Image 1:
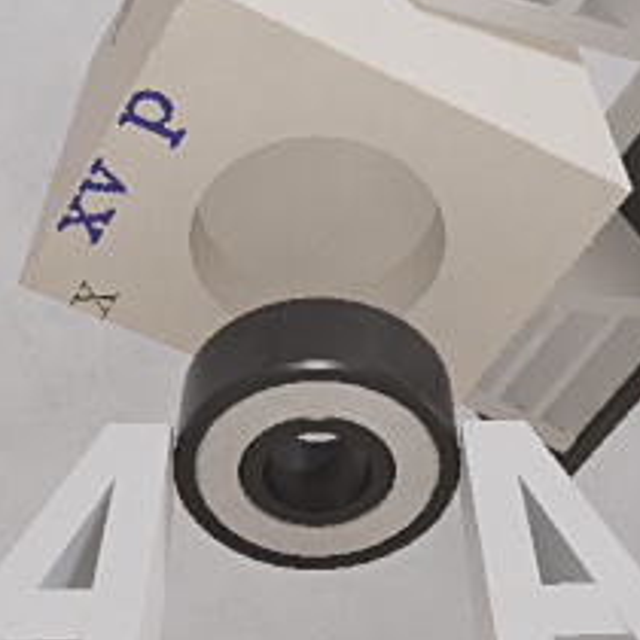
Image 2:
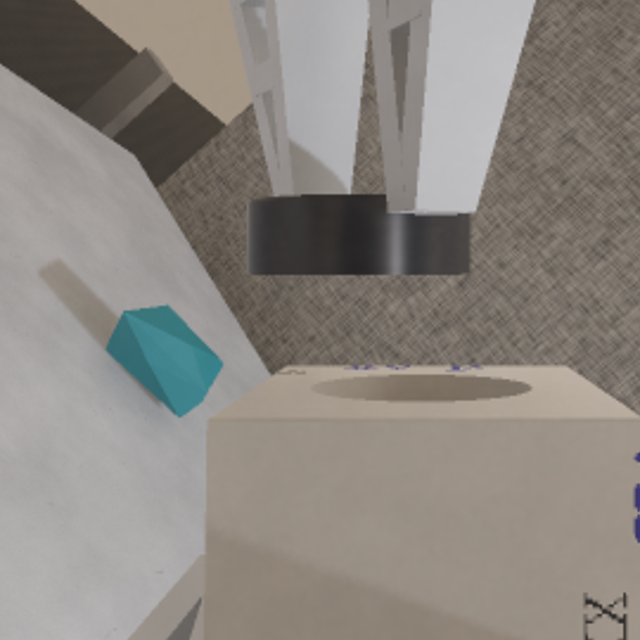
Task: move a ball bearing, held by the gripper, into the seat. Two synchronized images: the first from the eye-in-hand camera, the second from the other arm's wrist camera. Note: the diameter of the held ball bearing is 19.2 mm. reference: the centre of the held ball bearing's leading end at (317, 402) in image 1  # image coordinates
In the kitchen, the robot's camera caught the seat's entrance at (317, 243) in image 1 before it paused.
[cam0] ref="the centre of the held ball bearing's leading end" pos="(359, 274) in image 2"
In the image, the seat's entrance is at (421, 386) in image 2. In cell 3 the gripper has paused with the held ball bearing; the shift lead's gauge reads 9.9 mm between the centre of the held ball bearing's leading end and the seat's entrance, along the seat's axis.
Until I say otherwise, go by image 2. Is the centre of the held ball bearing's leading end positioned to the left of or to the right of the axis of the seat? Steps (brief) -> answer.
Leading end at (359, 274), seat at (421, 386)
Gap along the axis ≈ 9.9 mm
Pushed straight in, it lands at (358, 390)
Its miss has a component of 62.6 px to the left
Scale that way ≈ 11.5 px/mm
Offset = 62.6 / 11.5 = 5.4 mm
=> left

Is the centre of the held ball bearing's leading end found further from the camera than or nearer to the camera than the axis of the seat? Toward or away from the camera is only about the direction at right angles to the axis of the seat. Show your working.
Image 2: leading end at (359, 274), seat at (421, 386)
Image 1: leading end at (317, 402), seat at (317, 243)
Let g be the gap along the axis, d the offset away from image 2's camera, and s the offset to the right in image 2
s ≈ -5.4 mm
In image 2 it looks 9.5 mm out along the axis: 0.99 g + 0.12 d = 9.5
In image 1 it looks -0.1 mm across the axis (right is positive): -0.89 d + 0.45 s = -0.1
Solving: g = 9.9 mm, d = -2.6 mm
=> nearer

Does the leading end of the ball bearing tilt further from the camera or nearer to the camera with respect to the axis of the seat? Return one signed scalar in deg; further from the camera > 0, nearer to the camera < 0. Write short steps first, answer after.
If it were straight, the ball bearing would be seen about 90° from end-on
It's seen about 90° from end-on
Its back end leans 90 - 90 = 0°
=> 0

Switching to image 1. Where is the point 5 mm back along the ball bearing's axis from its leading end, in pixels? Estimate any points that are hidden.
(317, 459)

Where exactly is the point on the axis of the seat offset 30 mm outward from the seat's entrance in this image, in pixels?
(319, 604)

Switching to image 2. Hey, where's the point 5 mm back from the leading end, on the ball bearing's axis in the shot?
(359, 216)

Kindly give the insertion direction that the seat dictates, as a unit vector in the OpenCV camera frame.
[0.00, 1.00, -0.06]

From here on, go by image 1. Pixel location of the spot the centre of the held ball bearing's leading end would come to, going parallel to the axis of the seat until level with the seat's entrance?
(316, 305)

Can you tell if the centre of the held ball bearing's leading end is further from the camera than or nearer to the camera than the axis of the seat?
further

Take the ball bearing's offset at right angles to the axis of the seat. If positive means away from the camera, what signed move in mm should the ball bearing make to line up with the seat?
-6.1 mm
